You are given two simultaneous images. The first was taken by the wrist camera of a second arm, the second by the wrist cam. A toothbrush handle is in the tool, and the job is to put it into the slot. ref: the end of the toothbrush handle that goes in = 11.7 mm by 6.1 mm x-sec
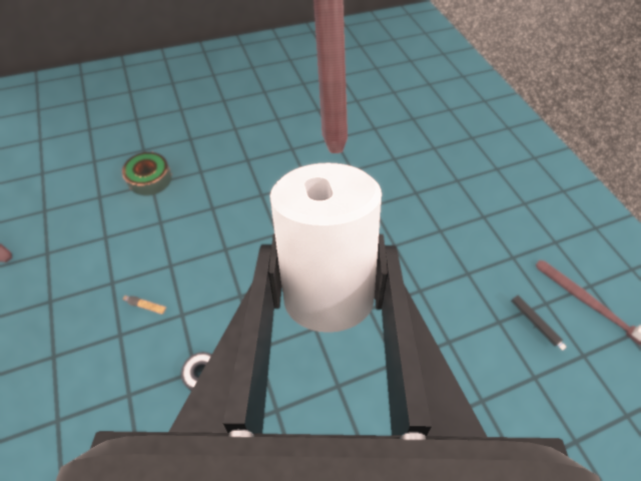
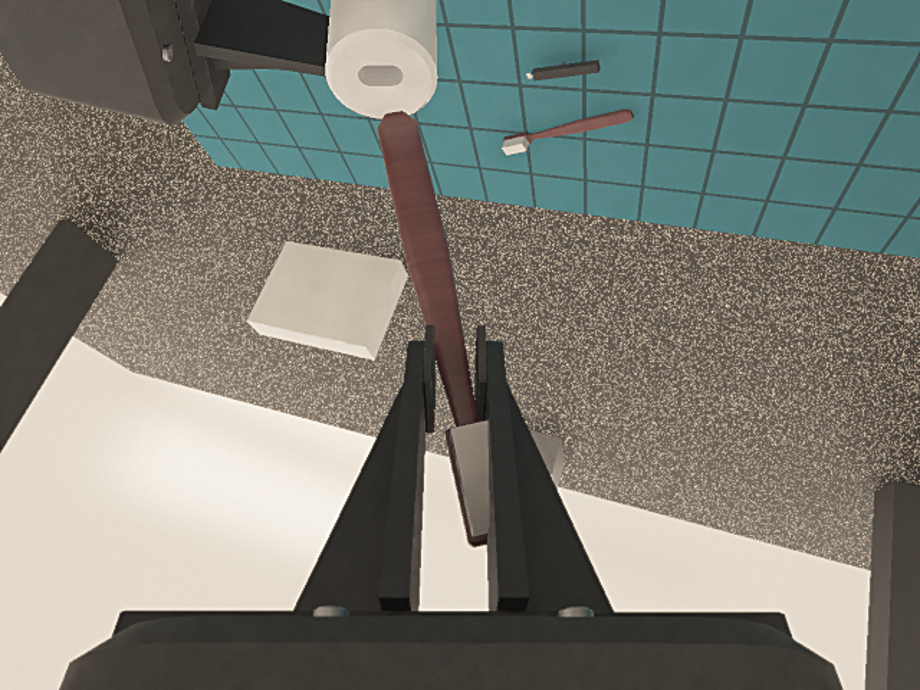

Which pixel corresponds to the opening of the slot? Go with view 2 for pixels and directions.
(380, 75)
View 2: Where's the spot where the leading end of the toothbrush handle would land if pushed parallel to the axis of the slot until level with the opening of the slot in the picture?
(395, 91)
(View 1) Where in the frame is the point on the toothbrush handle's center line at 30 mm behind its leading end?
(329, 31)
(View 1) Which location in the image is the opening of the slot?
(318, 188)
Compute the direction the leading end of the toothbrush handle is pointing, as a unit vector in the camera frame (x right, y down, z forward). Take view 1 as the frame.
[0.06, 0.88, 0.47]
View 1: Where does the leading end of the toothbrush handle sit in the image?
(335, 149)
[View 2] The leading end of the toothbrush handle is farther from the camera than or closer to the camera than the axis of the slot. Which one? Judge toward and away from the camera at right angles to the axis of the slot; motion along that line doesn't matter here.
Farther
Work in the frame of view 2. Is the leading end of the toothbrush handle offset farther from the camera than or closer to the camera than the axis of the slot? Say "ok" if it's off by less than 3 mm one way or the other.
Farther
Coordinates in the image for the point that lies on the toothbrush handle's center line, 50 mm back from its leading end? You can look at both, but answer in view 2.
(429, 263)
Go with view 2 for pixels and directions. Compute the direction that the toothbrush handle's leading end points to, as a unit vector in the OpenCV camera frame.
[-0.22, -0.89, 0.39]
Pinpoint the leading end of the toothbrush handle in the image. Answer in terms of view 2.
(395, 116)
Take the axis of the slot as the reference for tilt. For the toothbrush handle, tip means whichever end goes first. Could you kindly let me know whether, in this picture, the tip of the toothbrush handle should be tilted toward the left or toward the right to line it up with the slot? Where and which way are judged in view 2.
The tip should be tilted toward the right.
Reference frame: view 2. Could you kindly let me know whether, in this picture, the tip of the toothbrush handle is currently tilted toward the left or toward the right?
The tip is tilted toward the left.
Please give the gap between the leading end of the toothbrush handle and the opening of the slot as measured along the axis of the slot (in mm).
9.7 mm
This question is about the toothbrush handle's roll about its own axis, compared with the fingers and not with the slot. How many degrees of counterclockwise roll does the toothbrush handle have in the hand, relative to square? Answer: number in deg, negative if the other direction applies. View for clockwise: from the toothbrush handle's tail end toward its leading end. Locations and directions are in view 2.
0
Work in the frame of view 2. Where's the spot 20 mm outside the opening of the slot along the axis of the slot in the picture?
(378, 129)
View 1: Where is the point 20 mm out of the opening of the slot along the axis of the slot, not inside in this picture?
(315, 122)
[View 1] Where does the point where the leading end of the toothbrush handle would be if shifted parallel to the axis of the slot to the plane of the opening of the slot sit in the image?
(335, 179)
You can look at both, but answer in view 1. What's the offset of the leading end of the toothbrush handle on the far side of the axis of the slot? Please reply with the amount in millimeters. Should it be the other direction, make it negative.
4.6
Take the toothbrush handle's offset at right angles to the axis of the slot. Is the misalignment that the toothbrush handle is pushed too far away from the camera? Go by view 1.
Yes
